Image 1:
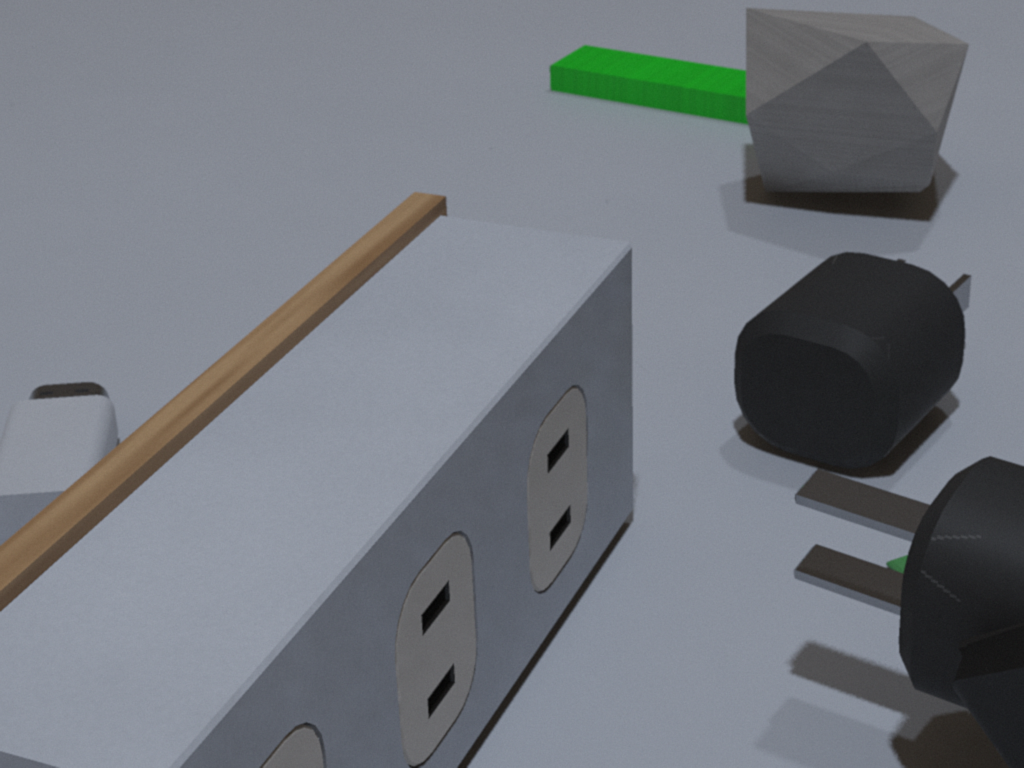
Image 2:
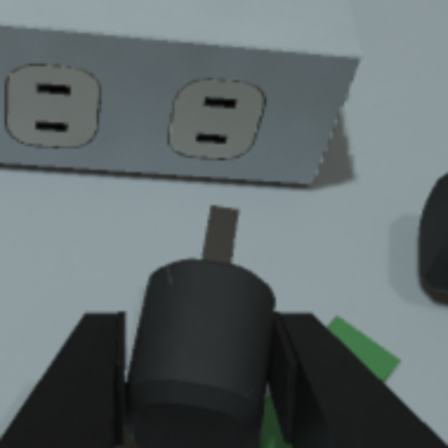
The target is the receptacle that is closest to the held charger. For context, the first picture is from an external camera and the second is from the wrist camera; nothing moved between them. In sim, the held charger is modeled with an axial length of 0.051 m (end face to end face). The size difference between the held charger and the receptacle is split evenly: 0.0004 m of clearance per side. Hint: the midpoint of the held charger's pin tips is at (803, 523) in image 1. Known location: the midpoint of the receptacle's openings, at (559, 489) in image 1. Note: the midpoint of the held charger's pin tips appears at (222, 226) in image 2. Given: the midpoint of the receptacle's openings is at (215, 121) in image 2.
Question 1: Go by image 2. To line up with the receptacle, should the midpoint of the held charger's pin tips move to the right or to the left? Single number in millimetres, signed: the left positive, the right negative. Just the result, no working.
0
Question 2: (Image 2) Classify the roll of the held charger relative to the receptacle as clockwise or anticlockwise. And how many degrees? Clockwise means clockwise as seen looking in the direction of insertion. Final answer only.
Anticlockwise, 6.0 deg
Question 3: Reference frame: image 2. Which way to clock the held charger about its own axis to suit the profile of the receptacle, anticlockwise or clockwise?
Clockwise
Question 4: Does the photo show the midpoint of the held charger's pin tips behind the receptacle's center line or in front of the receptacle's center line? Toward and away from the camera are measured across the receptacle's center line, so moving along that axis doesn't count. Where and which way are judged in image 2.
In front
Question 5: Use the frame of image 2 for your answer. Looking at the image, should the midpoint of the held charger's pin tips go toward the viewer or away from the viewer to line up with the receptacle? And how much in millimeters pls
Away, 3 mm
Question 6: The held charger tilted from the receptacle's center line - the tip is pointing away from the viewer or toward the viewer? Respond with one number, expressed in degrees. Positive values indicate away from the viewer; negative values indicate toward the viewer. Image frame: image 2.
1.1
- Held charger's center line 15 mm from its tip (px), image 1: (908, 558)
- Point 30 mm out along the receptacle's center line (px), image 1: (765, 529)
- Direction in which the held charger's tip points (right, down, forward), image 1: [-0.83, -0.27, 0.50]
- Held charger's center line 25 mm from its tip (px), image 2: (207, 321)
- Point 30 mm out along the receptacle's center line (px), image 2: (224, 215)
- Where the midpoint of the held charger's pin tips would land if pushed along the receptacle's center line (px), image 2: (213, 112)
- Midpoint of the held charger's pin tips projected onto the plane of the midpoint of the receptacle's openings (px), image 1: (555, 475)
